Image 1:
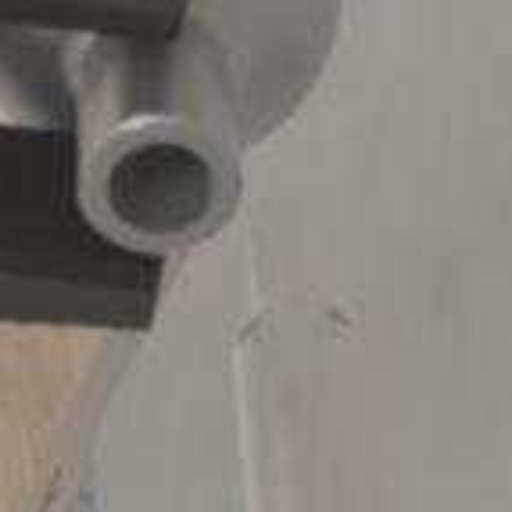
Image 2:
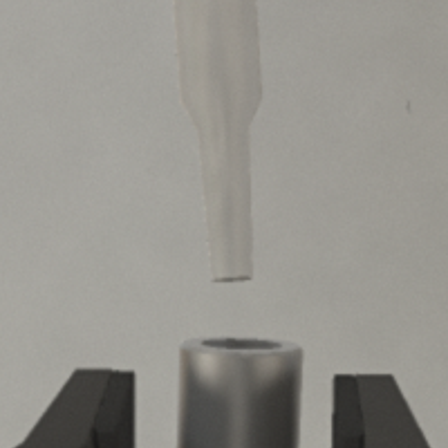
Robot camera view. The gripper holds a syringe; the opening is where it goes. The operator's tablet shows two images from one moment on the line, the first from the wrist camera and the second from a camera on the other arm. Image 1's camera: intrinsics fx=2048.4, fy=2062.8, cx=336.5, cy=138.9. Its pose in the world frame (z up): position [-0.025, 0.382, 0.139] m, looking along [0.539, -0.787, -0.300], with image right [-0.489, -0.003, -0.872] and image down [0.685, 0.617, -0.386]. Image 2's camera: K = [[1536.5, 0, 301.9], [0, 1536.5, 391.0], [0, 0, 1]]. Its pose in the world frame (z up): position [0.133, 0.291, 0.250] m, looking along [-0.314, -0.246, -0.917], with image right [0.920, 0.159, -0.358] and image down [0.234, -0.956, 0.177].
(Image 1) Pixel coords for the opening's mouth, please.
(161, 188)

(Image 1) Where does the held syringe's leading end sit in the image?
(277, 221)

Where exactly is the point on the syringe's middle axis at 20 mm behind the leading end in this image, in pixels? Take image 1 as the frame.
(298, 359)

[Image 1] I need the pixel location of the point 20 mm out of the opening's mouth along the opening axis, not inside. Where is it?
(169, 340)

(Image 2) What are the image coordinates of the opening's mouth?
(241, 344)

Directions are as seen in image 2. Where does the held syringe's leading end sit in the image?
(232, 279)

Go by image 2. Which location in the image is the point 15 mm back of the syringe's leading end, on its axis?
(223, 144)

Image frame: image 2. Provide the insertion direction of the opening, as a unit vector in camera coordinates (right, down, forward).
[-0.04, 0.99, 0.16]

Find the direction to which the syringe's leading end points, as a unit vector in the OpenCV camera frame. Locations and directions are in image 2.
[0.05, 0.98, 0.18]

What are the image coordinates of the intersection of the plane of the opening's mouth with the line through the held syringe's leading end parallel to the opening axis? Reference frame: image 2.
(230, 333)

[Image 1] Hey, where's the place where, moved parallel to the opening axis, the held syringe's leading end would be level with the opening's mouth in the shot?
(271, 179)

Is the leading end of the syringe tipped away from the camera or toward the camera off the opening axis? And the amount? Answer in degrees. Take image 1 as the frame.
5 degrees away

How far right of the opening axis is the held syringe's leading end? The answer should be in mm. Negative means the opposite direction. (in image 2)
-1
